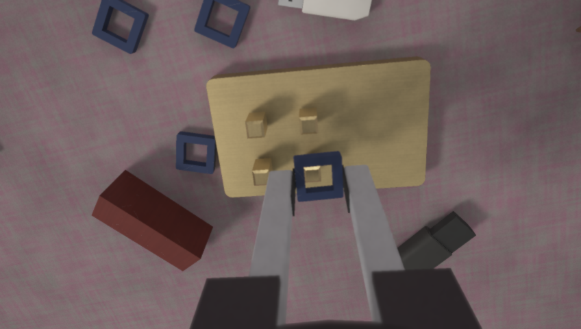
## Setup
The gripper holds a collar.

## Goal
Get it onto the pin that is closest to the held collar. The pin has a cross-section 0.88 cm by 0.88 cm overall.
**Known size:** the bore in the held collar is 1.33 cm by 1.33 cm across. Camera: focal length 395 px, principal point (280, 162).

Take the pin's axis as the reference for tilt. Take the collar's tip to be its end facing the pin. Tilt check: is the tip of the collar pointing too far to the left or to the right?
left
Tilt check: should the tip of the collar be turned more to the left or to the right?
right
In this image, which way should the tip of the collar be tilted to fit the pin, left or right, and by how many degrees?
Right, 4.7 degrees
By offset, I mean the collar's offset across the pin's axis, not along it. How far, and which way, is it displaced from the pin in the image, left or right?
2.7 mm right
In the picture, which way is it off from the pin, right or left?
right
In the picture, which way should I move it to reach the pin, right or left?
left
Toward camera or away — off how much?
5.8 mm toward the camera.
